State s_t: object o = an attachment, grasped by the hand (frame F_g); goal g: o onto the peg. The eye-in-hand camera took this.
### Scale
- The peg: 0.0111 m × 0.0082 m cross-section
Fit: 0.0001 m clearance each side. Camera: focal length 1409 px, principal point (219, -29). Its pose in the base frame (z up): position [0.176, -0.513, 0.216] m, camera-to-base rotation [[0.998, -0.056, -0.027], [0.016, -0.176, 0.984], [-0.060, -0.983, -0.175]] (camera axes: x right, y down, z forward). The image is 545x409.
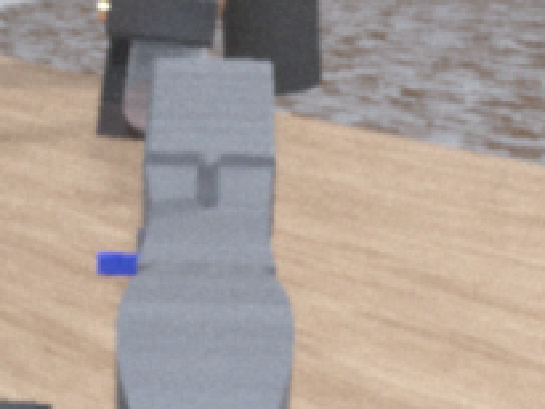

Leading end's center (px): (211, 99)
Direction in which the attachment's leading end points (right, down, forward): [0.01, -0.47, 0.88]

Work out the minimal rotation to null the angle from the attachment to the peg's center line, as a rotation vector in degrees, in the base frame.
[-4, 0, 1]

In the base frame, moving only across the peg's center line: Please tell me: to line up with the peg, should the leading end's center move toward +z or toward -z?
-z

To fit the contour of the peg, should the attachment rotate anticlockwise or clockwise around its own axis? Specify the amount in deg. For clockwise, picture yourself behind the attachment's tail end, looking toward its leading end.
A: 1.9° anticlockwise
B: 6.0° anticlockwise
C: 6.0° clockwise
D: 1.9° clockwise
C

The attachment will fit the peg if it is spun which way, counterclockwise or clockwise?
clockwise
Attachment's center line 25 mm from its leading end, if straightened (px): (209, 202)

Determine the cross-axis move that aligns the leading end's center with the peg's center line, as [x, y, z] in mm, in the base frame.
[-6.4, 0.4, -1.5]

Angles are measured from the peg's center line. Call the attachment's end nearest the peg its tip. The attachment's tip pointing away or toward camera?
toward

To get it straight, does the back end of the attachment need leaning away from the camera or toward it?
Toward the camera

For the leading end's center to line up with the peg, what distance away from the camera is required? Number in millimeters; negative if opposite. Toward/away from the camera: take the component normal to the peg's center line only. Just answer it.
2.3
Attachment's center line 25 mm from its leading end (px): (208, 216)
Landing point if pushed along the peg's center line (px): (211, 94)

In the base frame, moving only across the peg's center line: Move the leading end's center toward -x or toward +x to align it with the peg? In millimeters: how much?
6.4 mm -x
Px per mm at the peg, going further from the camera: 6.5
